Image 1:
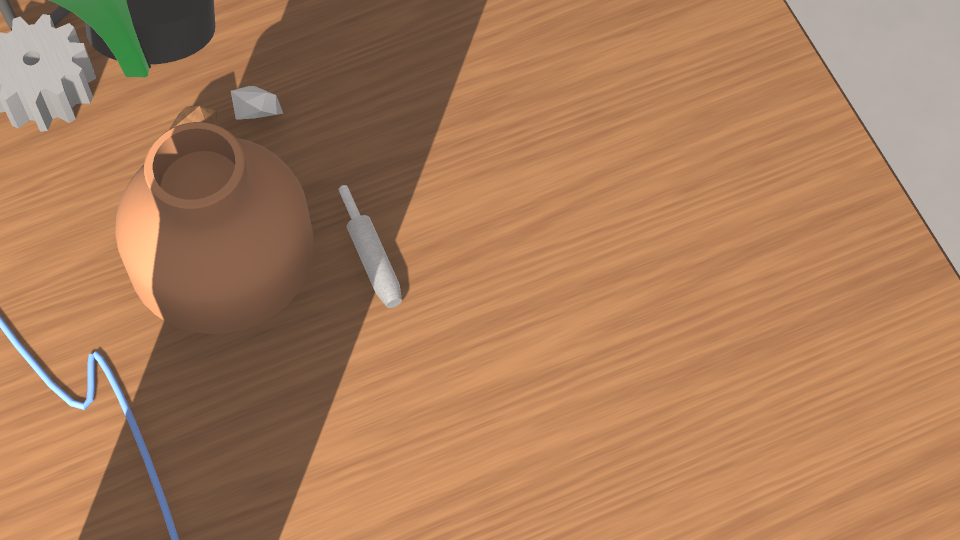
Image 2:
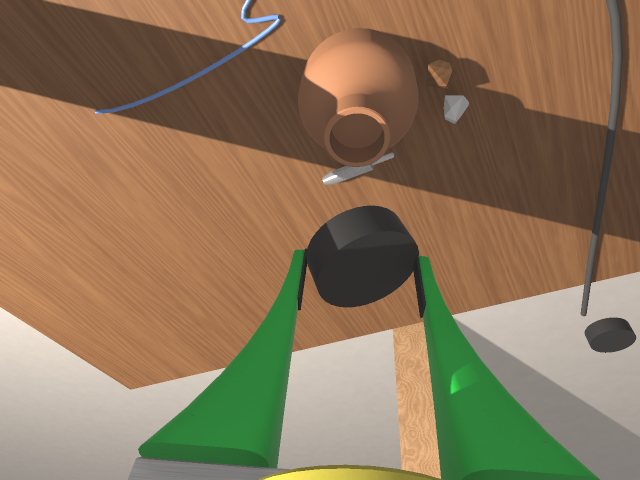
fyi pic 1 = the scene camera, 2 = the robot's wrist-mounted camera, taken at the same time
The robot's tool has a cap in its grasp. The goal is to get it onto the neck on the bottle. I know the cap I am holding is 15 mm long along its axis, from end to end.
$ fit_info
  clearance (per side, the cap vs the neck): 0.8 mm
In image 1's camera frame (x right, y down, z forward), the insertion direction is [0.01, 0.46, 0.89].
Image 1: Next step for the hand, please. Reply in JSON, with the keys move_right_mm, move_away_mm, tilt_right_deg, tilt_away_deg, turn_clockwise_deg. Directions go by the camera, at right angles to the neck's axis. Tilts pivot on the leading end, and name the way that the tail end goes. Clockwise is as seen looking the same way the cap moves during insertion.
{"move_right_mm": 0.3, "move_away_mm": 0.0, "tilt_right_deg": -10, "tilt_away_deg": -20, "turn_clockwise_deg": 0}
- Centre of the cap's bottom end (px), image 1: (151, 29)
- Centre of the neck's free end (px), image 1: (193, 163)
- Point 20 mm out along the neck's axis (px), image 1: (185, 135)
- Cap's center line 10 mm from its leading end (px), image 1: (148, 2)
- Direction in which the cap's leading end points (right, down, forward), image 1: [-0.04, 0.75, 0.66]
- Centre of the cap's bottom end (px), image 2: (354, 245)
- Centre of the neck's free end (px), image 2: (356, 139)
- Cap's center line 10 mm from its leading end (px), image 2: (364, 263)
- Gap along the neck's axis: 86.0 mm
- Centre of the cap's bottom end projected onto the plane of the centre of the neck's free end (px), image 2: (356, 138)
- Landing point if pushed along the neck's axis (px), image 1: (193, 163)
